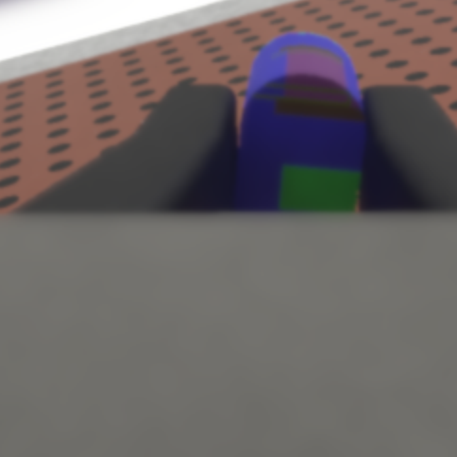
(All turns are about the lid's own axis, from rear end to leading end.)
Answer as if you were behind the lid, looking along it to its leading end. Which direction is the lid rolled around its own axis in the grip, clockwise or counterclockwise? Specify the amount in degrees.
clockwise, 5 degrees
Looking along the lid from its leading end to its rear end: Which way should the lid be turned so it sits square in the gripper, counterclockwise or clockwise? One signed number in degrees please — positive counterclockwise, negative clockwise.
-5
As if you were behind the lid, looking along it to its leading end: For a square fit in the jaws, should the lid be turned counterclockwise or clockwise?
counterclockwise
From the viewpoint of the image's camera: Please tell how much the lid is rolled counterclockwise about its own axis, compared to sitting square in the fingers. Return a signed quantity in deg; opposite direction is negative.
-5
